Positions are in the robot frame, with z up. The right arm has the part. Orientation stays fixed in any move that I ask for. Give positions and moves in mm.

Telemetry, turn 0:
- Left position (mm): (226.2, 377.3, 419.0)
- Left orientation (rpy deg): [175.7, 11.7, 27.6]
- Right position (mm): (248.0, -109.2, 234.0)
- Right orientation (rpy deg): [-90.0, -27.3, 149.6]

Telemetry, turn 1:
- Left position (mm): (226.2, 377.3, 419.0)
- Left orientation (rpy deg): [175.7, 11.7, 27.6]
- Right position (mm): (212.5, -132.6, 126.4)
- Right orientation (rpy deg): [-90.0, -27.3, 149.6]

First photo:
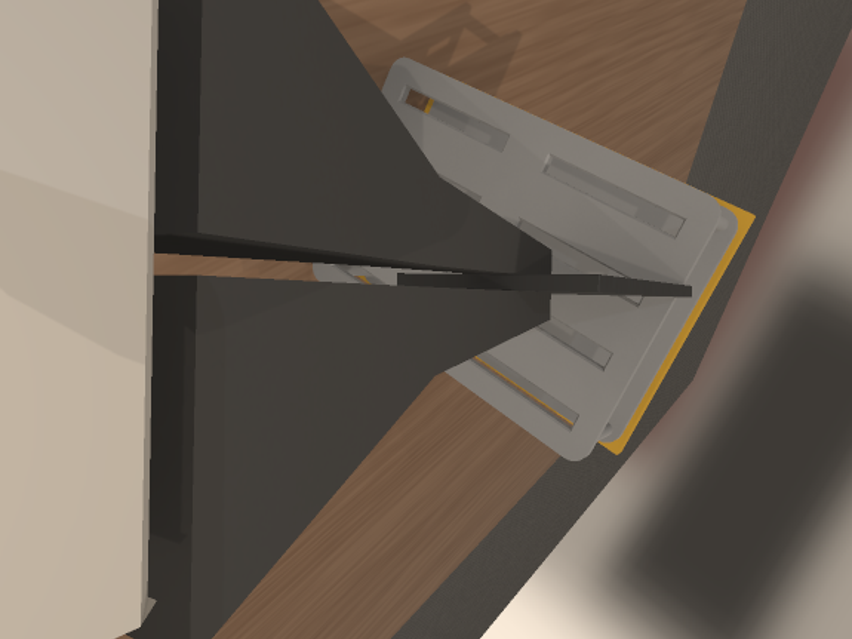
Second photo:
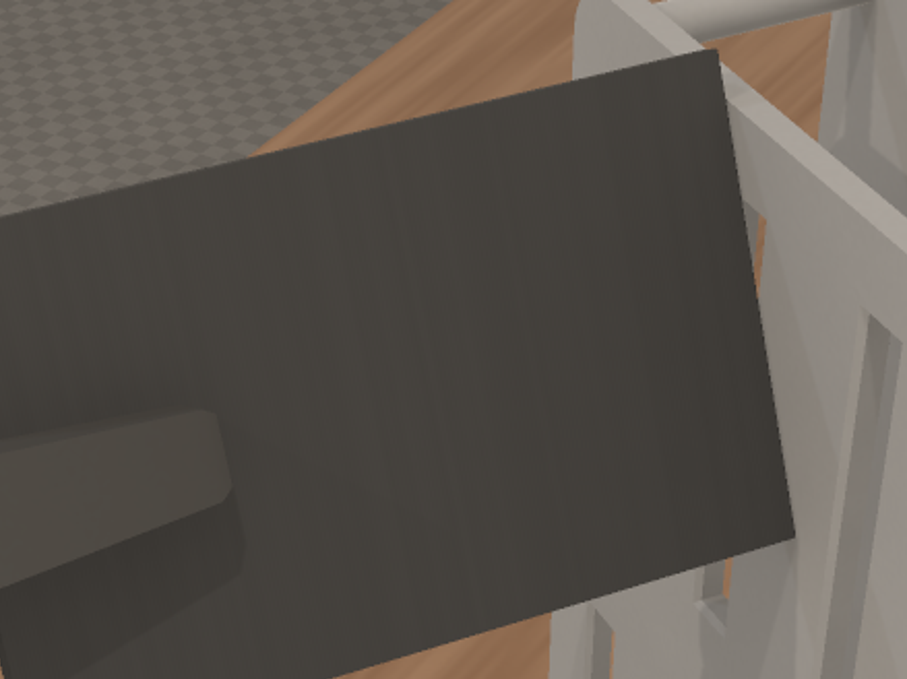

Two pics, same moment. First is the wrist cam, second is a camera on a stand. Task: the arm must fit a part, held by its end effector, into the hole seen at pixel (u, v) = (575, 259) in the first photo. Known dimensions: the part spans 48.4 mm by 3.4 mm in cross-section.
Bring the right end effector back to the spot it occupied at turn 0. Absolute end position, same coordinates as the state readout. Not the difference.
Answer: (248.0, -109.2, 234.0)
